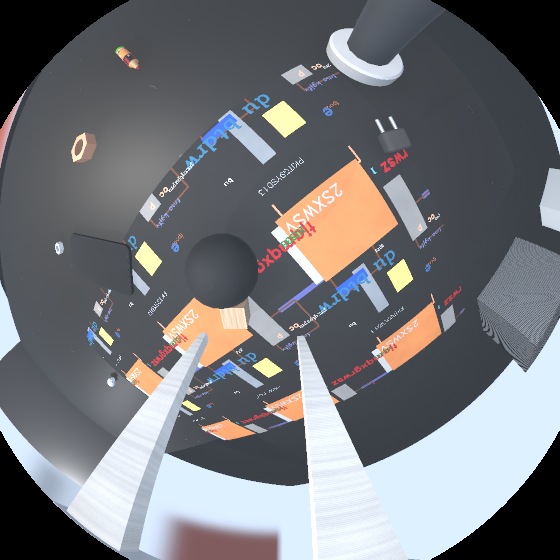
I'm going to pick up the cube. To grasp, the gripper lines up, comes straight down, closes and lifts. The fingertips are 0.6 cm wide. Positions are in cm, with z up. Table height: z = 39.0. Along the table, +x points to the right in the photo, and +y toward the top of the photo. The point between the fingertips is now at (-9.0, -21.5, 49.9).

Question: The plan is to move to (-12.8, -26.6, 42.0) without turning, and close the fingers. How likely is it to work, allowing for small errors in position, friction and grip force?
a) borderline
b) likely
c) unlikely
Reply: c

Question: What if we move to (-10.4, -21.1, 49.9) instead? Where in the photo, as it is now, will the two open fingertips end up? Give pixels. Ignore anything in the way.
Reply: (186, 329) and (273, 334)

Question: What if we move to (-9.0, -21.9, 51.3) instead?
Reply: (202, 357) and (298, 361)

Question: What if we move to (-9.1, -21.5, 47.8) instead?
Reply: (215, 317) and (293, 318)
